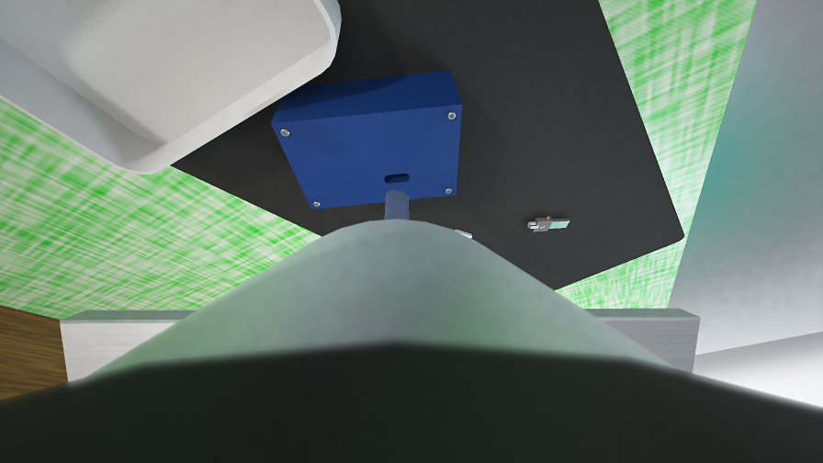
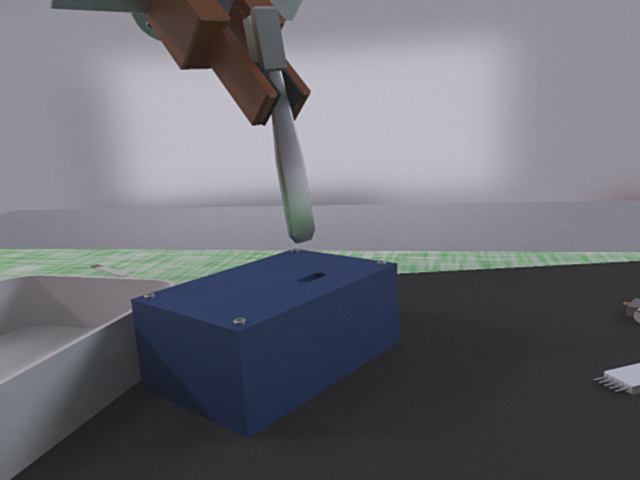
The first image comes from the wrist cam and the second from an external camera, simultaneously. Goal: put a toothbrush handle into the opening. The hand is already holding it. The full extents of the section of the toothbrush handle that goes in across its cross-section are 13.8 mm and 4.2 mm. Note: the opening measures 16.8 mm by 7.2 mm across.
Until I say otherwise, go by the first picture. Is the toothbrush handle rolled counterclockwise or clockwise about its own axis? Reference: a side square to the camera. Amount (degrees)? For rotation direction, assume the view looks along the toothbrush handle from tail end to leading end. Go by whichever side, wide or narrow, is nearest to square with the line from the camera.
9.7° clockwise
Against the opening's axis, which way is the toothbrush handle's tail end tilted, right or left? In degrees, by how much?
2.7° left
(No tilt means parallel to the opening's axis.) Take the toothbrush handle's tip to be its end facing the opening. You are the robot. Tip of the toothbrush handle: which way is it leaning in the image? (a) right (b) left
a
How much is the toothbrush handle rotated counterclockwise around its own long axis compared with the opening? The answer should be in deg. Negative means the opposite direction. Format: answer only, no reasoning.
-16.1
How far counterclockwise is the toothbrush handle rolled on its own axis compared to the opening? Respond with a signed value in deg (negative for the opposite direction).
-16.1
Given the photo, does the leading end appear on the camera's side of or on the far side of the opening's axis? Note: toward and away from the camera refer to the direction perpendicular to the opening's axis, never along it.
Camera's side
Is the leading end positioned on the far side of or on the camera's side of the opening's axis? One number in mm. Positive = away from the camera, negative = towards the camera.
-3.5
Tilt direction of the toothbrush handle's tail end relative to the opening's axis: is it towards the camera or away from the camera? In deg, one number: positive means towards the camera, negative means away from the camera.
6.1
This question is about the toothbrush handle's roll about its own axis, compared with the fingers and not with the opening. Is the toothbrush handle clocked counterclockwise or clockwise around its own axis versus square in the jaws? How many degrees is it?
9.7° clockwise
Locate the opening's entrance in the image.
x=396, y=178
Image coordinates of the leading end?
x=397, y=192
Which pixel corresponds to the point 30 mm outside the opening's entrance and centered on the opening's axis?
x=399, y=212
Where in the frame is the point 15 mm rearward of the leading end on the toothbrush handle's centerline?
x=397, y=208
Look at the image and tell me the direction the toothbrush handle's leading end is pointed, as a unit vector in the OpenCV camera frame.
[-0.03, -0.71, 0.71]
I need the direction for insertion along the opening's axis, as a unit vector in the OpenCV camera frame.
[-0.08, -0.78, 0.63]
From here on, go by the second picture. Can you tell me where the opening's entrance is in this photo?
x=311, y=277
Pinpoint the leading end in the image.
x=303, y=241
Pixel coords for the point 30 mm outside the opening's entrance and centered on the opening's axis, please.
x=308, y=211
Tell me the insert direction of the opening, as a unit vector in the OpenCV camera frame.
[0.05, 0.98, 0.21]
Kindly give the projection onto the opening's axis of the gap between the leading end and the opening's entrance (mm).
16.3
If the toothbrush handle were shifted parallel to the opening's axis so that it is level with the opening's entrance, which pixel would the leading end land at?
x=305, y=276
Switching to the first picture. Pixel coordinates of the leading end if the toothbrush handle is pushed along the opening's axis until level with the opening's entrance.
x=396, y=174
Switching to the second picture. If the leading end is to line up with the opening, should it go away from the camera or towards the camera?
Towards
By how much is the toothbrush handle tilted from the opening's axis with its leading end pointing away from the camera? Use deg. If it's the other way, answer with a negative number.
-2.4
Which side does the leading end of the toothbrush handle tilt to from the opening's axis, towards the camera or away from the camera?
Towards
